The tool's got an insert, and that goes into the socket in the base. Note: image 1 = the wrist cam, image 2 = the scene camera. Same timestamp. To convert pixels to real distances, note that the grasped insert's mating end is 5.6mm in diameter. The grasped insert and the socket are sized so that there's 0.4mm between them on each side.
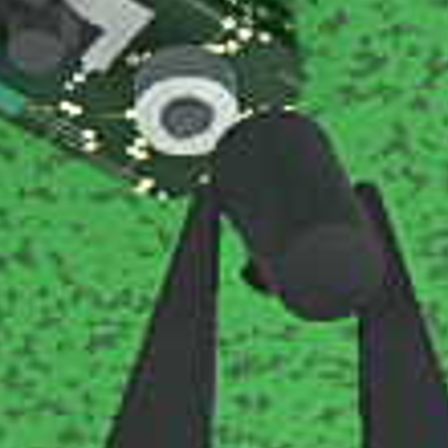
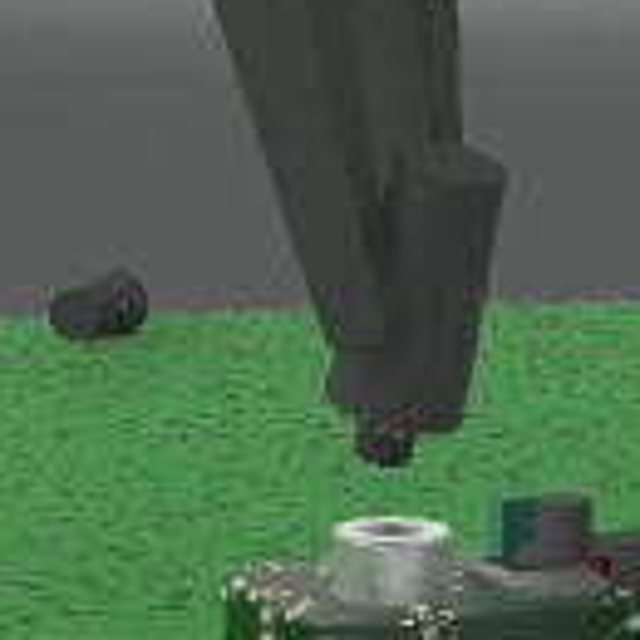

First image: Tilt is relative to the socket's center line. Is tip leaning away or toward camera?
away
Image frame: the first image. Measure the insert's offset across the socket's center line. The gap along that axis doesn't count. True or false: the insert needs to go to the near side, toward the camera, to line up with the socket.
False
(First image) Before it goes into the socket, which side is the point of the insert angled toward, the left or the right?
It's angled toward the left.
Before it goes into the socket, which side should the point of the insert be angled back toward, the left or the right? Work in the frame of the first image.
It should be angled back toward the right.
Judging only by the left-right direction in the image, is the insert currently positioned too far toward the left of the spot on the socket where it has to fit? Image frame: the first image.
No
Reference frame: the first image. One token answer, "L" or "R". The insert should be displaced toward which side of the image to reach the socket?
L
